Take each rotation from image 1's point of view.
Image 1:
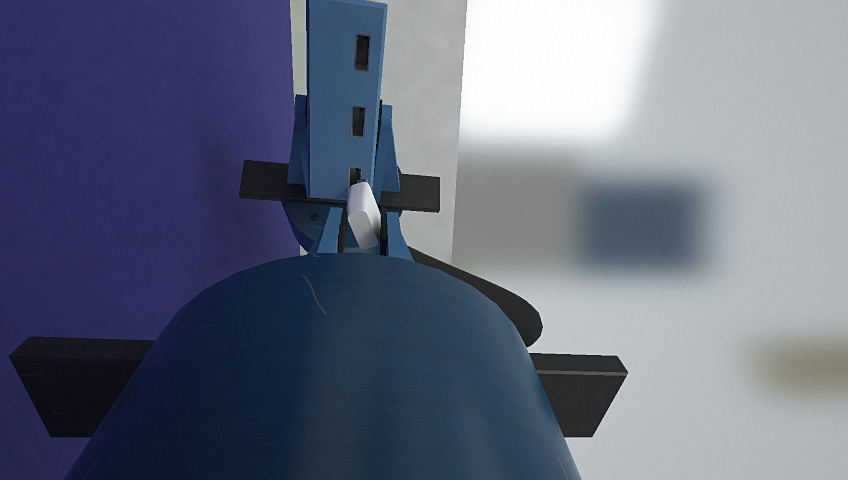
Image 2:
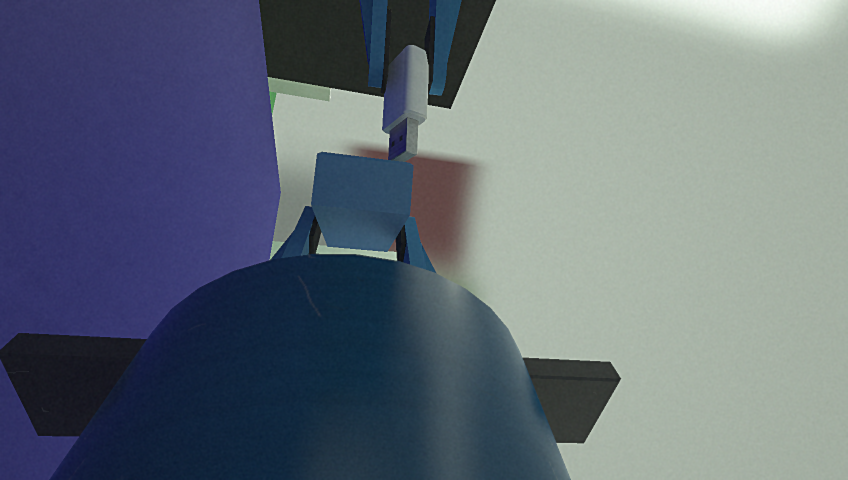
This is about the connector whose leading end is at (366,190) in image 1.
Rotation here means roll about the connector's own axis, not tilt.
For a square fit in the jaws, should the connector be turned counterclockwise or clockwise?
clockwise
